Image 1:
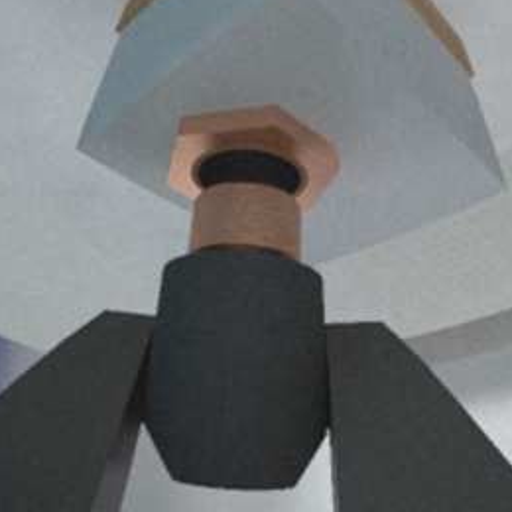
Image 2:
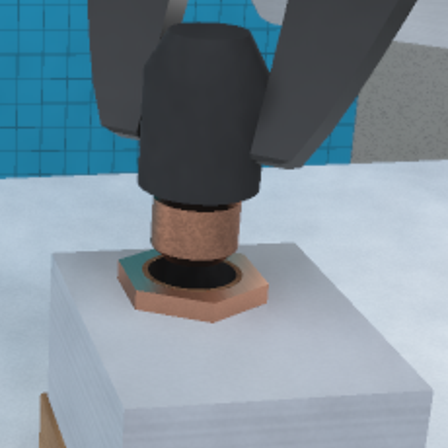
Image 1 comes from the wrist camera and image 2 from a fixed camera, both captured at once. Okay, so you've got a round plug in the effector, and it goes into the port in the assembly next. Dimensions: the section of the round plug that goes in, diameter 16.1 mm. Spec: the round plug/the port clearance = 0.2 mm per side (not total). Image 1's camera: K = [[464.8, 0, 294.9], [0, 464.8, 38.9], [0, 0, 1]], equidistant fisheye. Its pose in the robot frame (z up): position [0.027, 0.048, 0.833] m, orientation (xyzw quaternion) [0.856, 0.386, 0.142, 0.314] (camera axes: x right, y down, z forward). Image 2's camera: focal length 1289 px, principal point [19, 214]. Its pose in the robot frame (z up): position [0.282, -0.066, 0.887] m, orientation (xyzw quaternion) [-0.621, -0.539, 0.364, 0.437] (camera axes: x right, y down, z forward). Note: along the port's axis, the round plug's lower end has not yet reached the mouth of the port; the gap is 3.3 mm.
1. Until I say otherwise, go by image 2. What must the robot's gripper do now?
It's lined up and straight, so slide it straight in.
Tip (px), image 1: [248, 197]
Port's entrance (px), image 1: [249, 179]
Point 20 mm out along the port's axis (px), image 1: [241, 300]
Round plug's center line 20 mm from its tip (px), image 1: [240, 322]
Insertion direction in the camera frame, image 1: [0.00, -0.65, 0.76]
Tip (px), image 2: [193, 255]
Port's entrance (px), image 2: [192, 271]
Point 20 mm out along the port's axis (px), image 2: [199, 169]
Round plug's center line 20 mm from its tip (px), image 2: [200, 152]
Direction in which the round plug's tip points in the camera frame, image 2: [-0.02, 0.94, 0.35]
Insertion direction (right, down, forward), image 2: [-0.02, 0.94, 0.35]
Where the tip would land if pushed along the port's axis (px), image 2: [191, 271]
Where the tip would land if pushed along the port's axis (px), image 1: [249, 179]
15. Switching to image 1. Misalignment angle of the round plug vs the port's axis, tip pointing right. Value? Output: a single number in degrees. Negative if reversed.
-0.1
